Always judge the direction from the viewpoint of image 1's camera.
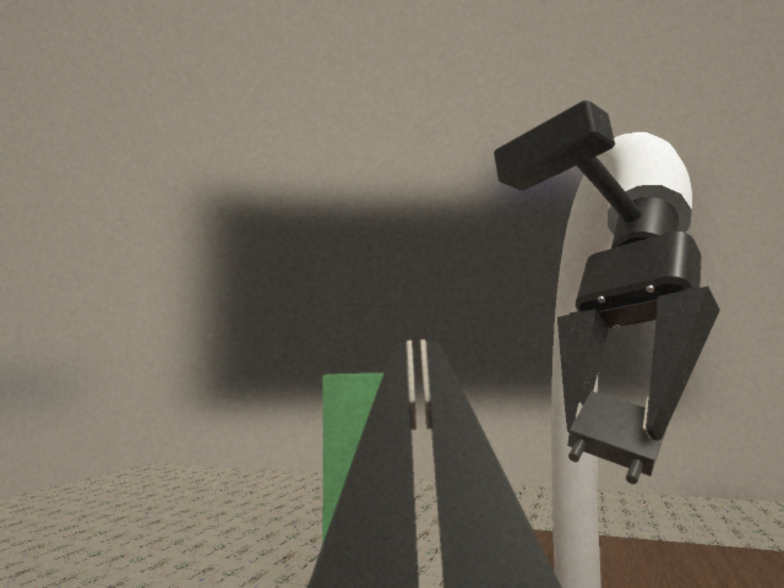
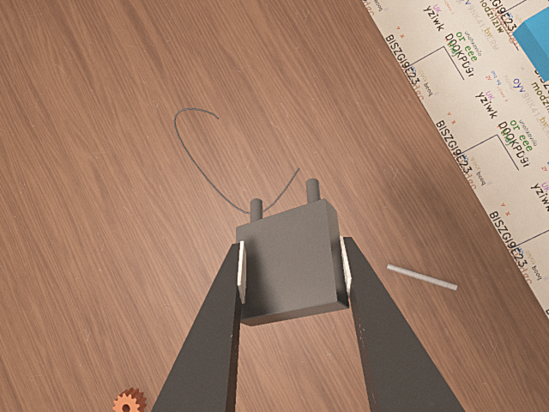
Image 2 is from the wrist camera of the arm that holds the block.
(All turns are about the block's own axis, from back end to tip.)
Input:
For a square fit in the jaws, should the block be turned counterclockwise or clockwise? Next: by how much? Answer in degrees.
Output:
28° counterclockwise
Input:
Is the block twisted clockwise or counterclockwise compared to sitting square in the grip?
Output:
clockwise
